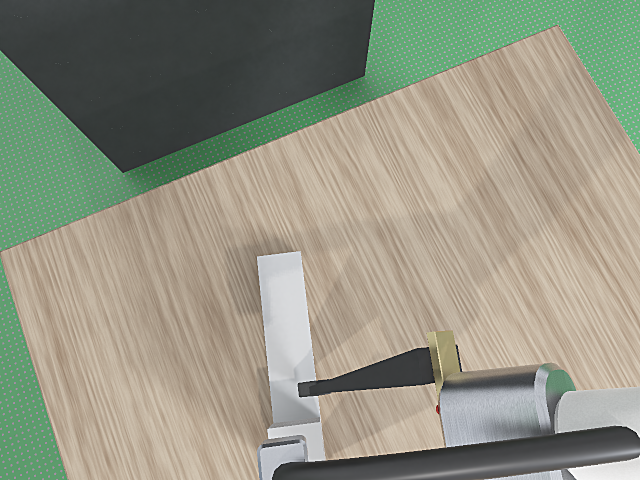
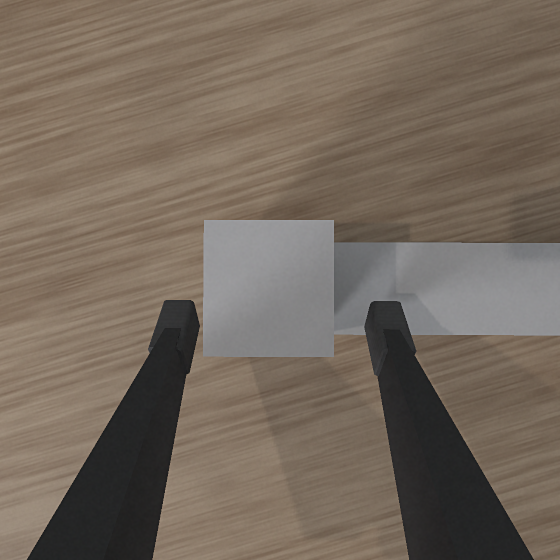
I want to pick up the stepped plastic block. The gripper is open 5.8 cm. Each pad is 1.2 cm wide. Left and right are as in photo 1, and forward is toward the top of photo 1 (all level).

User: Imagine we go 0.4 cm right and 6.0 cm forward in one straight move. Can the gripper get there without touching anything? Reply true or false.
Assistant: false
